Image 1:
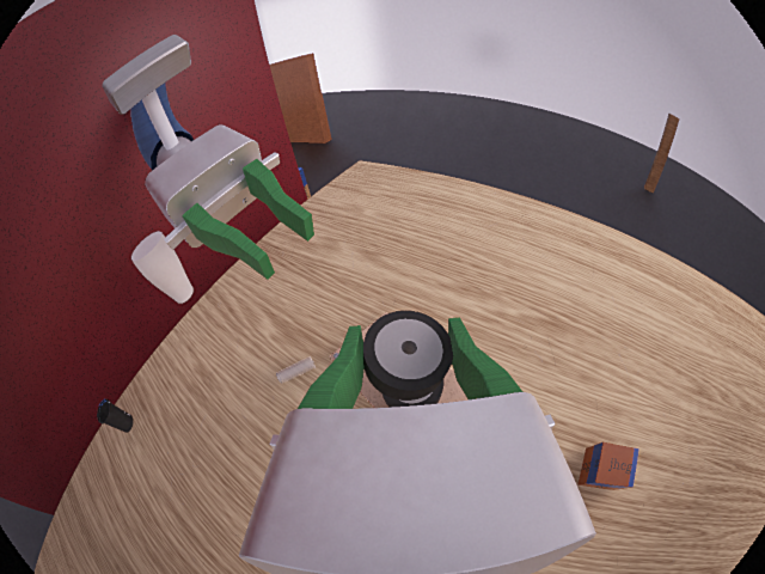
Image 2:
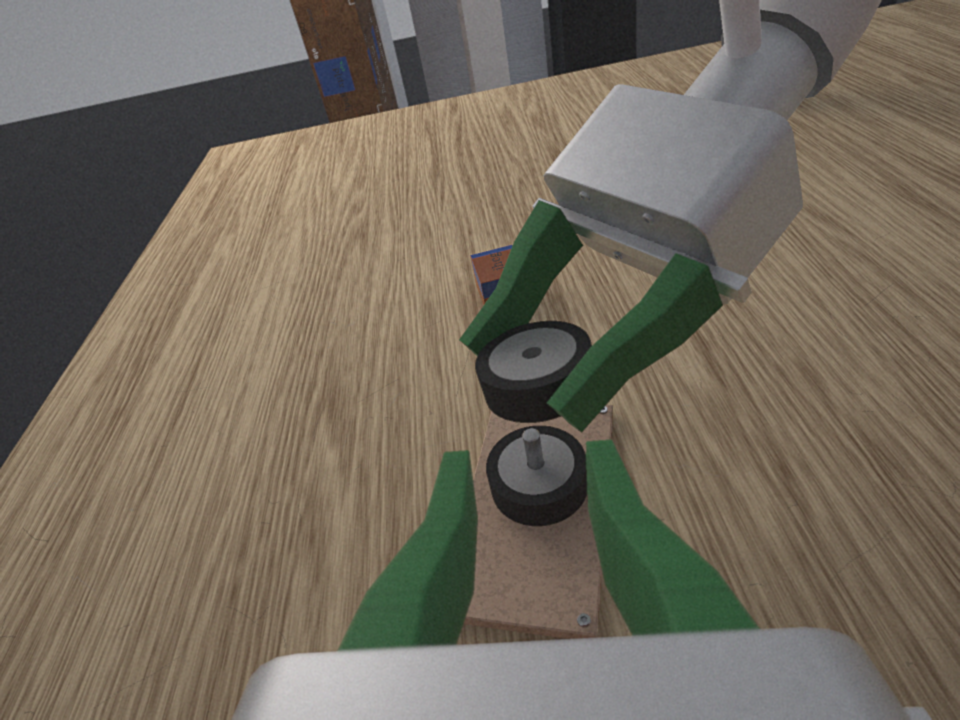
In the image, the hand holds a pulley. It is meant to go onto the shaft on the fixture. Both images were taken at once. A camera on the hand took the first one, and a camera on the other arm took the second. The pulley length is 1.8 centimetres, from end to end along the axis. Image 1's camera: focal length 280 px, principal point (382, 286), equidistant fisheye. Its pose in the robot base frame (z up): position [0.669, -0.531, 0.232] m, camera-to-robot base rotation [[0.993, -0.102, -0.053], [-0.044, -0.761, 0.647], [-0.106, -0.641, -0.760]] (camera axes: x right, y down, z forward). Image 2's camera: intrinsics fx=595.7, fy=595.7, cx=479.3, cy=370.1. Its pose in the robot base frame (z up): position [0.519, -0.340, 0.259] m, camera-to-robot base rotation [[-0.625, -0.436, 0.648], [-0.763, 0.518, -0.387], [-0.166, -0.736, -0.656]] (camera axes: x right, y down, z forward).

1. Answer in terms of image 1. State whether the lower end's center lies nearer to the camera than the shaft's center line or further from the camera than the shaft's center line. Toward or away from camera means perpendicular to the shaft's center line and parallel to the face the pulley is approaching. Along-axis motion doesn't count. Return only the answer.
Nearer
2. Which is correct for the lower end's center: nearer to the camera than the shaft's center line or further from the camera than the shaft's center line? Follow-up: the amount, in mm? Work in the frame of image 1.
6.8 mm nearer
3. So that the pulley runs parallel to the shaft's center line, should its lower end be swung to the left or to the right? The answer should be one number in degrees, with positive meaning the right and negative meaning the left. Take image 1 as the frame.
+9
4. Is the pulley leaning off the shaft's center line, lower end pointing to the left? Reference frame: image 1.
Yes
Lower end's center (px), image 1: (405, 361)
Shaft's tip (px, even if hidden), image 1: (411, 369)
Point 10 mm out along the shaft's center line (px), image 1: (411, 363)
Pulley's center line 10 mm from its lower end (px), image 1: (407, 354)
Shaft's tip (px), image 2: (531, 434)
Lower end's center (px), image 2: (540, 386)
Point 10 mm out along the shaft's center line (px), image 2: (528, 419)
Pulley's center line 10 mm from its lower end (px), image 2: (535, 368)
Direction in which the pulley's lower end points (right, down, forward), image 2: [0.26, 0.80, 0.54]
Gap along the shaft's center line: 29.2 mm
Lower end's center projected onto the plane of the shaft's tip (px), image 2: (546, 430)
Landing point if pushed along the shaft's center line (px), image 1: (406, 378)
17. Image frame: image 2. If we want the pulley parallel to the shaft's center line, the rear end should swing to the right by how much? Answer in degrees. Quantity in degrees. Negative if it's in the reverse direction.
+6
